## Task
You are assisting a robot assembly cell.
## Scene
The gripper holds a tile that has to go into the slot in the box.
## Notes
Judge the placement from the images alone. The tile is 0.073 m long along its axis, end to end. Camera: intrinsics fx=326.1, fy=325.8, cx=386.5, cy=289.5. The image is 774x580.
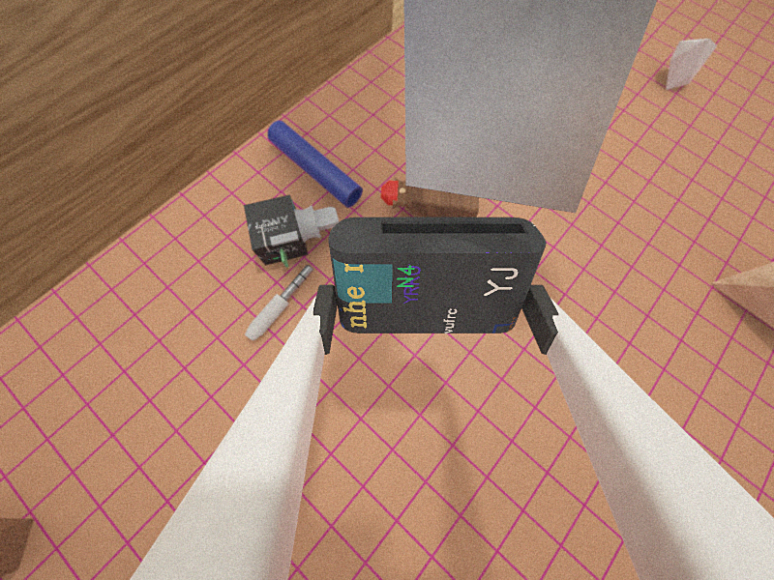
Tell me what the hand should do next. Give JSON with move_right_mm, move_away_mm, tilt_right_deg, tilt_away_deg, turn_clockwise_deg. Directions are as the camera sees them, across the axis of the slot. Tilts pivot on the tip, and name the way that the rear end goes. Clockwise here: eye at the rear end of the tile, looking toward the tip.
{"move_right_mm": -7.4, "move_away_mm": 7.3, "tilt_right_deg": 3, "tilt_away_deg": 1, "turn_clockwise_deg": -26}
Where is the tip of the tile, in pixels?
(485, 194)
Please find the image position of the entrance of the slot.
(453, 227)
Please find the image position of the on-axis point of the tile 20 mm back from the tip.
(499, 112)
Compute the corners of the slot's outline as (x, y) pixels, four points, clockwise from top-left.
(382, 222), (520, 222), (526, 232), (382, 232)
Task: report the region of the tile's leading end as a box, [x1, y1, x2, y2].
[405, 178, 576, 213]
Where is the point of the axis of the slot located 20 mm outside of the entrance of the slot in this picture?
(462, 165)
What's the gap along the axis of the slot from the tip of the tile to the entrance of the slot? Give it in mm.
16 mm
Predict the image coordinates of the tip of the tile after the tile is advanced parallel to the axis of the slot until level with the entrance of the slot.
(475, 242)
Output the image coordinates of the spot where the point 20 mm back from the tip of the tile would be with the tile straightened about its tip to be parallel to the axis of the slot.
(503, 112)
